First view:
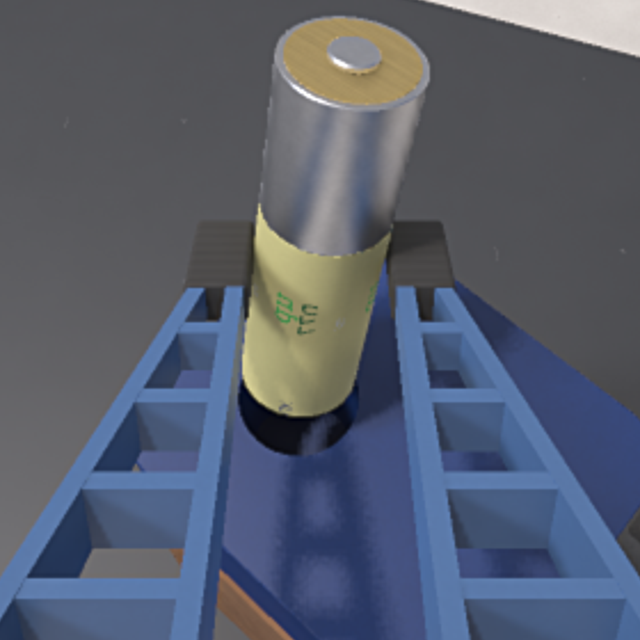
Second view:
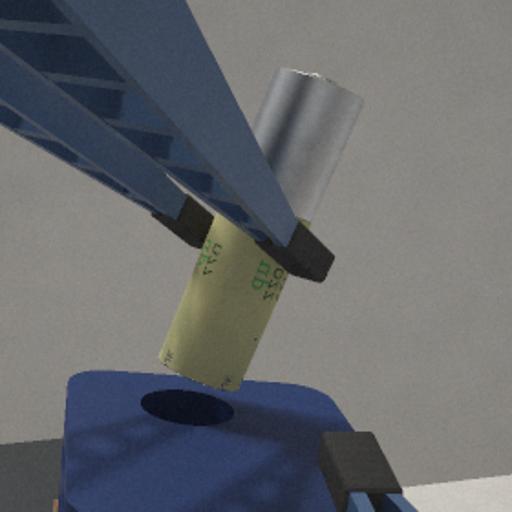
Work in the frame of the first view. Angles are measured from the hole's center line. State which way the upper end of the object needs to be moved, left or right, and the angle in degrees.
Left, 8 degrees
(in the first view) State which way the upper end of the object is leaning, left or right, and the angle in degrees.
Right, 8 degrees
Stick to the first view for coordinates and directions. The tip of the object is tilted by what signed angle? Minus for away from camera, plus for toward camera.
+14°
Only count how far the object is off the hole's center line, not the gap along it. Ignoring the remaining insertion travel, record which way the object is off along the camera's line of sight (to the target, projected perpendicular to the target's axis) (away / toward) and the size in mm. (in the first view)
Away, 2.3 mm
